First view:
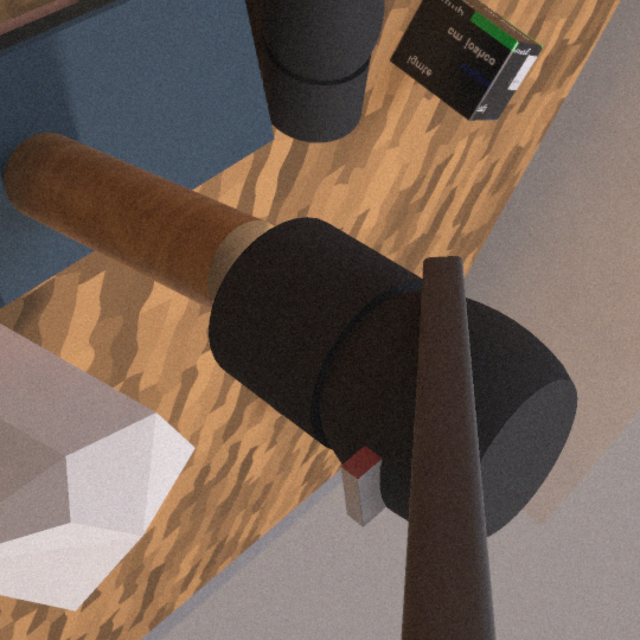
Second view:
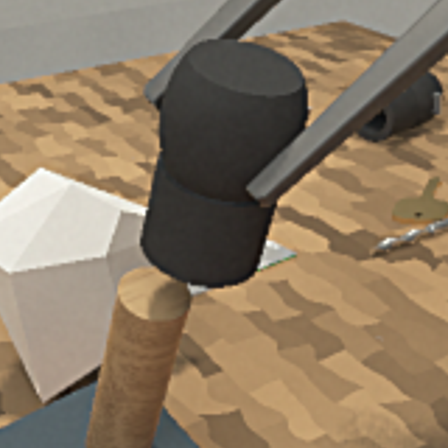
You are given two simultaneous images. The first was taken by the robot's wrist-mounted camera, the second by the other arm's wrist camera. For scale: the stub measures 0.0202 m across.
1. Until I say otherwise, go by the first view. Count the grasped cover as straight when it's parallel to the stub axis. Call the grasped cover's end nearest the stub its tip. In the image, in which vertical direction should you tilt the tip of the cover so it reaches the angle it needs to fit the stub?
Down
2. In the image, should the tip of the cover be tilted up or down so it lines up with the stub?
down
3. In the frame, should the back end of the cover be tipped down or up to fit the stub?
up
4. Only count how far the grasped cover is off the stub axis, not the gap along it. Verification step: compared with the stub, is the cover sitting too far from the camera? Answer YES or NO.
NO
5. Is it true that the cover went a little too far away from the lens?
No
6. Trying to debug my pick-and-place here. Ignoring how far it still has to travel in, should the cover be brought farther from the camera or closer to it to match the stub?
Farther
